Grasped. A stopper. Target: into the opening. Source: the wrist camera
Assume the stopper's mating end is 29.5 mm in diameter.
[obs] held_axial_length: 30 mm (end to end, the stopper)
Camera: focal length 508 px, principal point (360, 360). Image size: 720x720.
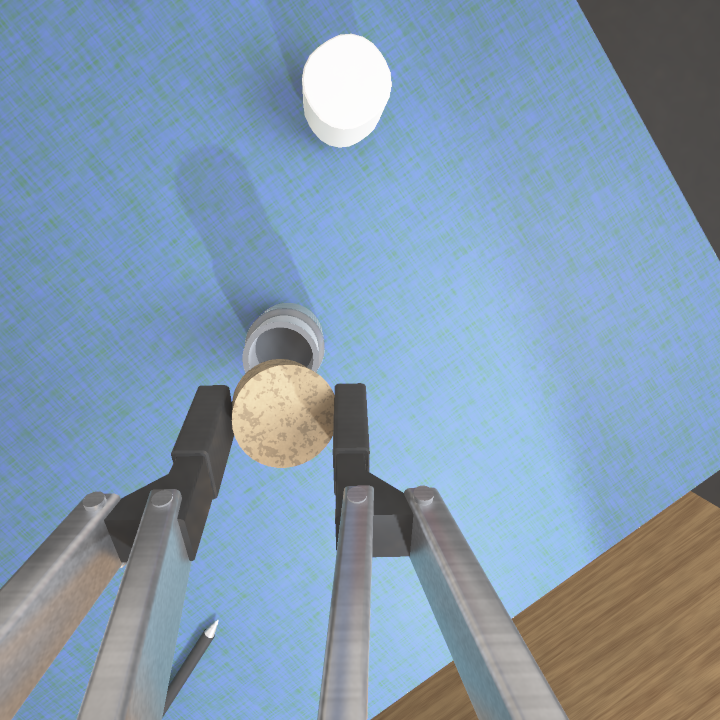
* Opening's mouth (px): (281, 359)
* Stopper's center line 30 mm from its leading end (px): (286, 416)
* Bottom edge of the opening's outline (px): (281, 390)
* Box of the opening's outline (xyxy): [248, 327, 313, 390]
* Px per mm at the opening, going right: 2.1
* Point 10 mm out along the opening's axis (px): (279, 363)
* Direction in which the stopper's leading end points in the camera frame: [-0.30, -0.17, 0.94]
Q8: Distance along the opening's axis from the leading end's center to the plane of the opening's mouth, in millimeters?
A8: Hard to tell from nearly end-on: about 44 to 69 mm. A look from the side would help.
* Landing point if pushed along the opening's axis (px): (283, 360)
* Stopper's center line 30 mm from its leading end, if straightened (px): (265, 418)
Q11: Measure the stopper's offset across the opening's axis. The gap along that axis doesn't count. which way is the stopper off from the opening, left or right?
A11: right
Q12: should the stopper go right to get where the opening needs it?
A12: no
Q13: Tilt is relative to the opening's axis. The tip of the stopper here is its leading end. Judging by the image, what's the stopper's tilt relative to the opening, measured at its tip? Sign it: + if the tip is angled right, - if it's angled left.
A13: -12°
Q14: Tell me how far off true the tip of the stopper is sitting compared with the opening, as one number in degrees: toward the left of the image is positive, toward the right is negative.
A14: 12°
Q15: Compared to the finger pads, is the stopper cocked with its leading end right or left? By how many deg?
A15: Left, 16°
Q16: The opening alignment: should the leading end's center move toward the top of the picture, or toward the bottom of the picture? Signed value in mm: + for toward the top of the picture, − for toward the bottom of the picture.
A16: 0
